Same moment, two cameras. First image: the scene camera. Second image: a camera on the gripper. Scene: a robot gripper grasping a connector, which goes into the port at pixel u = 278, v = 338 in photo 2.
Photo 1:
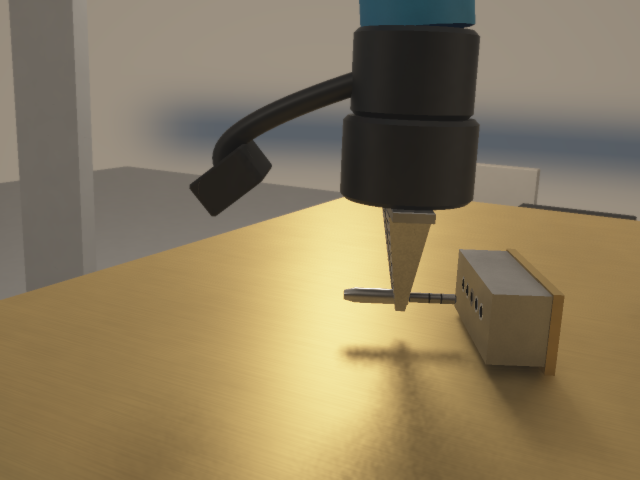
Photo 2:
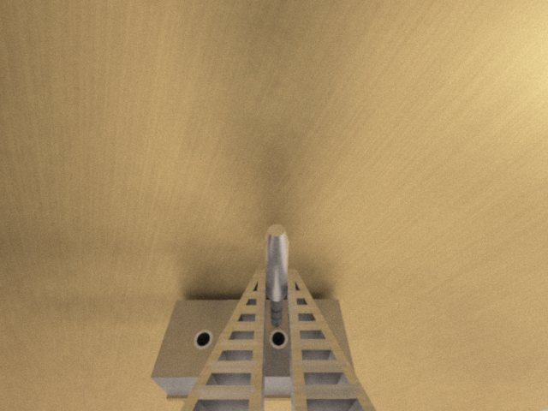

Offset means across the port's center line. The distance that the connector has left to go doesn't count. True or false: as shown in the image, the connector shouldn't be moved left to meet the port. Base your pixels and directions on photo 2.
True

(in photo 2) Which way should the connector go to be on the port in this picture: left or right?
right

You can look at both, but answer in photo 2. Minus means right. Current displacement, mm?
1.0 mm

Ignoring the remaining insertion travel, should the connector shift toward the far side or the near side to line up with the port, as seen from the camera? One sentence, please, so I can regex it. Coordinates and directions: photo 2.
It should shift toward the near side.
